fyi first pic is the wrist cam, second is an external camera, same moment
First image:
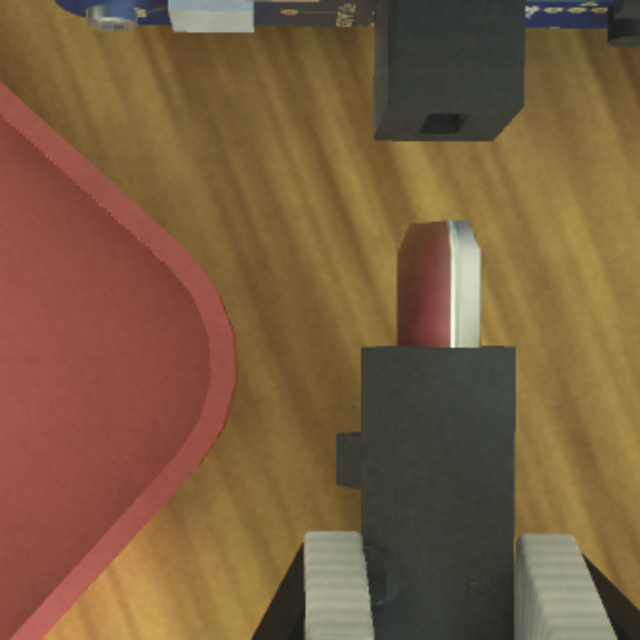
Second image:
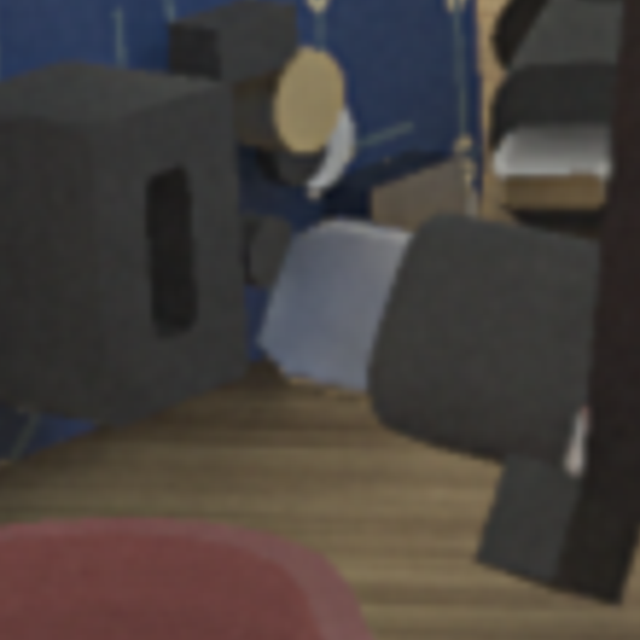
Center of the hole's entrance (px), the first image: (443, 123)
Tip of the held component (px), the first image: (438, 222)
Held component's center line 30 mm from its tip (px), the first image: (437, 519)
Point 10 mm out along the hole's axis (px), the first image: (442, 225)
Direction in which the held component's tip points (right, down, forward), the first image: [0.00, -1.00, -0.07]
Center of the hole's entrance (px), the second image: (171, 253)
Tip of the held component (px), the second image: (287, 295)
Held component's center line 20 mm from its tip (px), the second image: (548, 354)
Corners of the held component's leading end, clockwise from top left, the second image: (293, 233), (318, 244), (281, 358), (256, 348)
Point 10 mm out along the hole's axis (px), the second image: (293, 274)
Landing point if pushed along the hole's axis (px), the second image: (170, 275)
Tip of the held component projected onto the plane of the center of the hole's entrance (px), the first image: (439, 126)
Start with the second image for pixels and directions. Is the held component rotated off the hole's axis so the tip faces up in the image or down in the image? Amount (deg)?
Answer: Up, 2.3°
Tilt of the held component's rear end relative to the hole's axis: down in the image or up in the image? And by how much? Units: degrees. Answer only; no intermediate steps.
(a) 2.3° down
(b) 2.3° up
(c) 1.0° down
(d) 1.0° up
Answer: a
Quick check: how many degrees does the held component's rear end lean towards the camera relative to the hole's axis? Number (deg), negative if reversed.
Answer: -1.8
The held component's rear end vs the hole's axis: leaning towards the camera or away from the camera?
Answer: Away
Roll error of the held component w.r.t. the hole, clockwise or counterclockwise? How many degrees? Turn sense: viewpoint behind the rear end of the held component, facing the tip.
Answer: Clockwise, 30.5°
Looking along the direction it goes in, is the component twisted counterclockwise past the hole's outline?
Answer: No.
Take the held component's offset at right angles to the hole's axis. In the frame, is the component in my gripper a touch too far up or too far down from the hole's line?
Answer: down
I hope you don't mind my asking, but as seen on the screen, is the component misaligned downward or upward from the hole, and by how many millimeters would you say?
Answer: Downward, 1 mm
